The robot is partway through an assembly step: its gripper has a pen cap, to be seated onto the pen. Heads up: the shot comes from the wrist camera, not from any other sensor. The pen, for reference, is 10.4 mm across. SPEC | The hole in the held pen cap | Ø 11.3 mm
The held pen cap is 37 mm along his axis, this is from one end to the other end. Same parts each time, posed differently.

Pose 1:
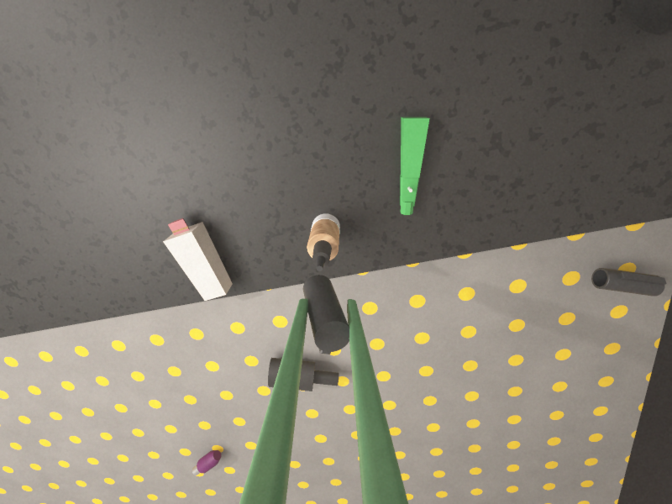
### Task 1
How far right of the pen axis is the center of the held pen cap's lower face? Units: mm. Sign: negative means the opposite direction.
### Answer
1
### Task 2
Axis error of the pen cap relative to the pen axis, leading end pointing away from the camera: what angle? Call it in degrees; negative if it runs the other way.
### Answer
4
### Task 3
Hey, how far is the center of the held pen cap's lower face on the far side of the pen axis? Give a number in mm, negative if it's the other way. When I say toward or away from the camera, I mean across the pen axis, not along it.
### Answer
3
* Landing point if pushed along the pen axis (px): (319, 274)

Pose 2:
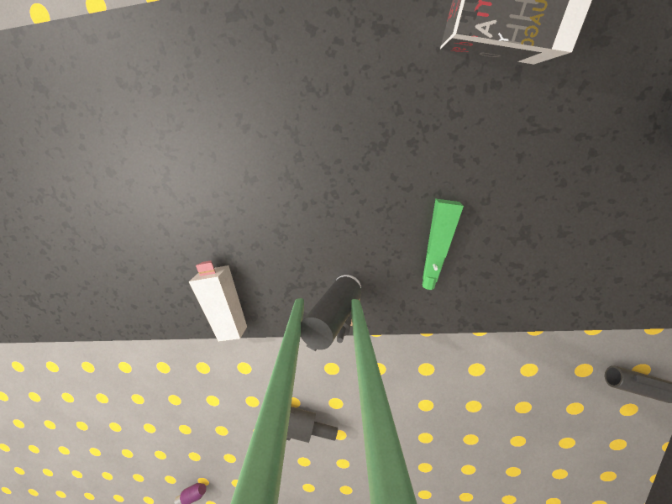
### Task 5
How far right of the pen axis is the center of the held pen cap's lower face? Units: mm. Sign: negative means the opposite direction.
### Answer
0
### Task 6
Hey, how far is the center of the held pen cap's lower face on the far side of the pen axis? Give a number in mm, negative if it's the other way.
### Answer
-32
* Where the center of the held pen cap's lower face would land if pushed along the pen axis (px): (347, 287)

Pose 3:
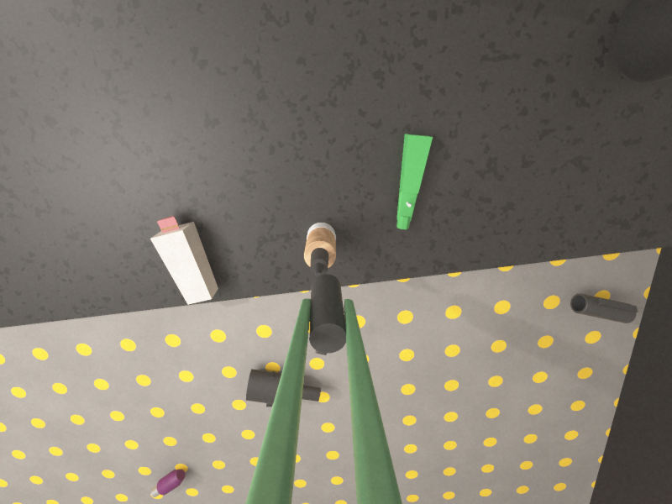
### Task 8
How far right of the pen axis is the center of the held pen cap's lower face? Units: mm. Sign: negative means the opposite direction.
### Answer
4
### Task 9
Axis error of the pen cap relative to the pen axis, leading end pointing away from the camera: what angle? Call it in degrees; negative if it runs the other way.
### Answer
-2
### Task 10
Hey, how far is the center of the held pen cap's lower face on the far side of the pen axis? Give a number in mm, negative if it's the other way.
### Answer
2
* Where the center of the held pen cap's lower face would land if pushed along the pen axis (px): (326, 278)

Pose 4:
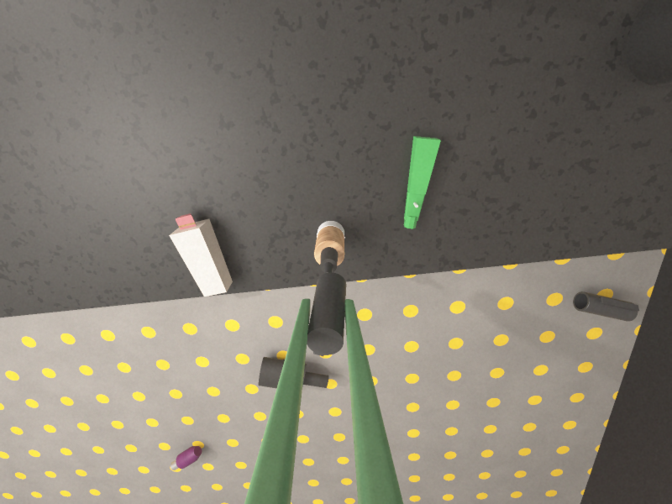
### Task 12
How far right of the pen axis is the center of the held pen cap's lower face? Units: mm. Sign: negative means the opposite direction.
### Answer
2
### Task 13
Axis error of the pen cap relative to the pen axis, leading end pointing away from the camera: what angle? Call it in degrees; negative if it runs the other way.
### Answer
-4
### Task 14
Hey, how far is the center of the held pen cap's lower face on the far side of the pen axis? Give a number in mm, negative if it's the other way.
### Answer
-5
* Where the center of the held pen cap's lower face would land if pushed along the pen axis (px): (332, 267)

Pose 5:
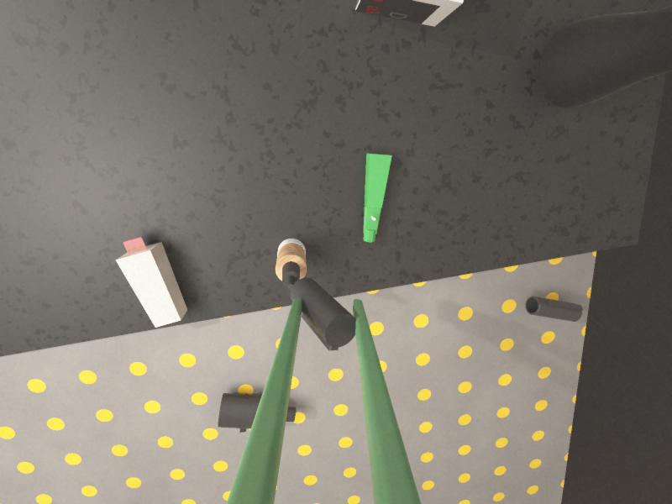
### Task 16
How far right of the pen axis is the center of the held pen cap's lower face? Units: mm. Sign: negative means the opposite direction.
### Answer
6
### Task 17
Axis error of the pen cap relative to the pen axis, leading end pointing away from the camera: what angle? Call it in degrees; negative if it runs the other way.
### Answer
-1
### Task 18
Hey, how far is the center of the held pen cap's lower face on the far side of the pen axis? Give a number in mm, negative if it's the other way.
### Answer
-3
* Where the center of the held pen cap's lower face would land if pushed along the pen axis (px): (303, 280)

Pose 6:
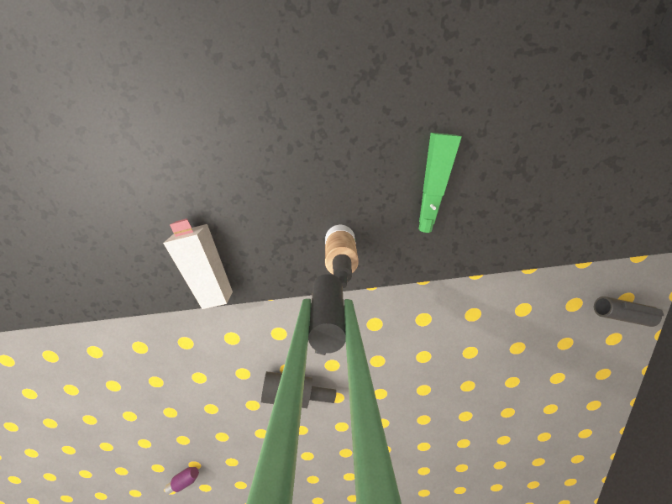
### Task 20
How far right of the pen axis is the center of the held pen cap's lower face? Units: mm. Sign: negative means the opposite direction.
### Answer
-8
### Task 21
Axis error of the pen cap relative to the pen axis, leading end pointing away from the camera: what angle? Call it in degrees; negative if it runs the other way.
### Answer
0
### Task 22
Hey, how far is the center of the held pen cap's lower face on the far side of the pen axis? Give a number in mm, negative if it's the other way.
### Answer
0
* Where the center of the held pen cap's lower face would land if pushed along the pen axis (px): (327, 286)

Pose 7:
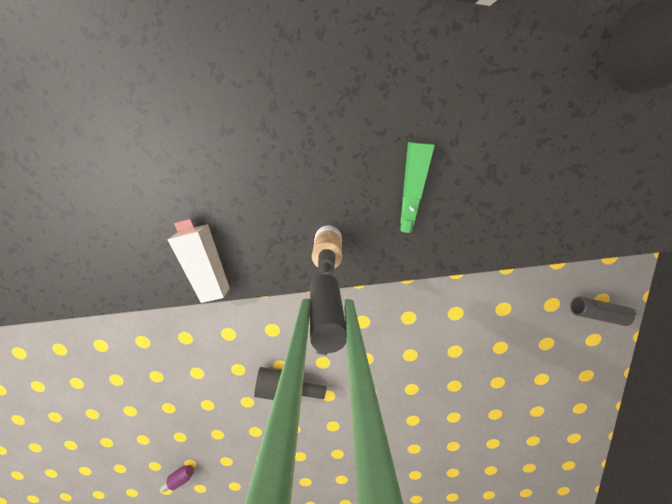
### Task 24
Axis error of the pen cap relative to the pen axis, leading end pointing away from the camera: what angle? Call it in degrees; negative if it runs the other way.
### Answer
-3
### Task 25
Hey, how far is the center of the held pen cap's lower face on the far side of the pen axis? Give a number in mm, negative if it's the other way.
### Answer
-2
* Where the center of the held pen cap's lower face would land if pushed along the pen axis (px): (325, 270)

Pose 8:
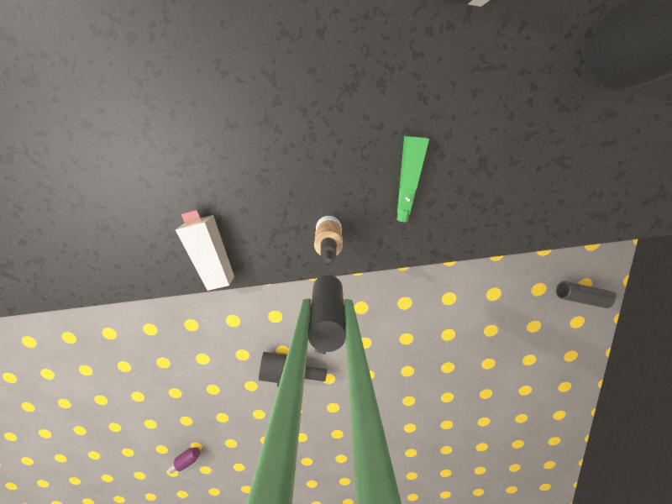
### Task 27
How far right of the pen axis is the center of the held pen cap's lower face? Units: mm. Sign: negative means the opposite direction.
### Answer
0
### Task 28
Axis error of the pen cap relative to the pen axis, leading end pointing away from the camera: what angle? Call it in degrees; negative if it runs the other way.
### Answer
0
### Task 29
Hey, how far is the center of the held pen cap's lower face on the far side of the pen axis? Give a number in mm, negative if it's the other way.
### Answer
0
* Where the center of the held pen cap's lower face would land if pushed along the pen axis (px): (328, 260)
